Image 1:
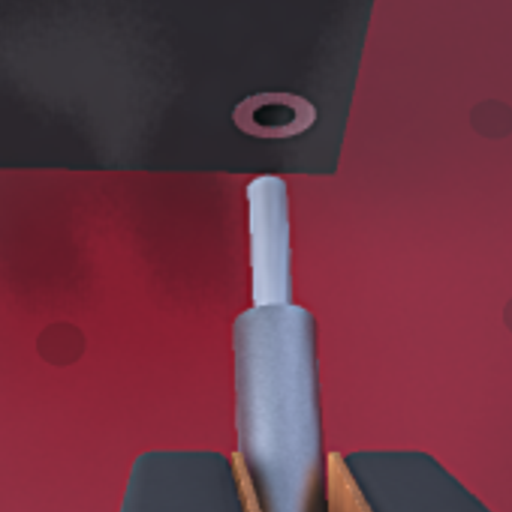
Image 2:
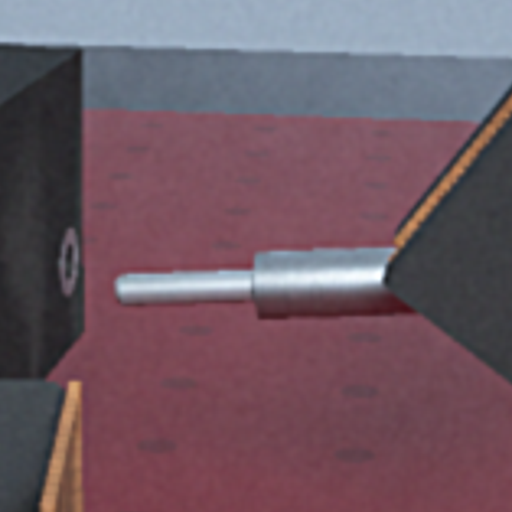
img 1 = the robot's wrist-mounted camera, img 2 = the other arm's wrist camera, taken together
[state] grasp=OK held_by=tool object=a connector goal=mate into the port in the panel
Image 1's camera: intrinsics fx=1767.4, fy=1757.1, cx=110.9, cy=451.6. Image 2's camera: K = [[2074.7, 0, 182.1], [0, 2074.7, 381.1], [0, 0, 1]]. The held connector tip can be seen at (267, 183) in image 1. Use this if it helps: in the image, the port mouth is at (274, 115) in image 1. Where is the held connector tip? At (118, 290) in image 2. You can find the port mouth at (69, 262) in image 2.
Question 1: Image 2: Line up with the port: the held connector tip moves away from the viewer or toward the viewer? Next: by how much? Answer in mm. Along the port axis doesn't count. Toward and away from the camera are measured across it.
Toward, 0.3 mm

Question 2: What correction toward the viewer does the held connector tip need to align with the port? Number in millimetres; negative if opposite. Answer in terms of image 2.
0.3

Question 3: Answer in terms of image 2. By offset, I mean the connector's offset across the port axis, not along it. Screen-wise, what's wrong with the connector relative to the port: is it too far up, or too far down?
It's too far down on the screen.

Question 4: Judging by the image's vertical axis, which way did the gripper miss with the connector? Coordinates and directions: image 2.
Down

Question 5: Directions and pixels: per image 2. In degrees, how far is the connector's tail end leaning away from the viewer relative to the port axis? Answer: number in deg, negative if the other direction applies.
0

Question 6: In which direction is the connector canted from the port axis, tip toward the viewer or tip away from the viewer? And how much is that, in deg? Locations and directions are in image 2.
0 deg

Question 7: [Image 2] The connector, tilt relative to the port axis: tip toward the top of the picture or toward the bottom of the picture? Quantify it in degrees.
Down, 6 deg

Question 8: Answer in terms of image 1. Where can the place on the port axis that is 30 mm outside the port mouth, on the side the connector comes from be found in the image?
(278, 369)

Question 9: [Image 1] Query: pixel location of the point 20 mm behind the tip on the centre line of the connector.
(275, 342)

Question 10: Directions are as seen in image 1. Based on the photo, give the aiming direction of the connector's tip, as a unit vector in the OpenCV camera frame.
[0.00, -0.88, 0.47]

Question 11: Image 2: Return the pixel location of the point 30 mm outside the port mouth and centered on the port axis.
(303, 277)

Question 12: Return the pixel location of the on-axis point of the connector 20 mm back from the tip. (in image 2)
(274, 285)

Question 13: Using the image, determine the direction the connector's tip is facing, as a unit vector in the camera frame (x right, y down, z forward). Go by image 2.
[-0.98, 0.03, 0.19]

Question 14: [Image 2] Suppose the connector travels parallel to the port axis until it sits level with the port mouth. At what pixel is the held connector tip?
(68, 287)

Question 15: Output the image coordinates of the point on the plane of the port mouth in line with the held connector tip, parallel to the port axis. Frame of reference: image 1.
(266, 131)

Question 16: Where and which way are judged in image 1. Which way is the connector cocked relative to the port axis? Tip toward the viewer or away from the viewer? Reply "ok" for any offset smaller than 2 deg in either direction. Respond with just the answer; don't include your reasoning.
Away
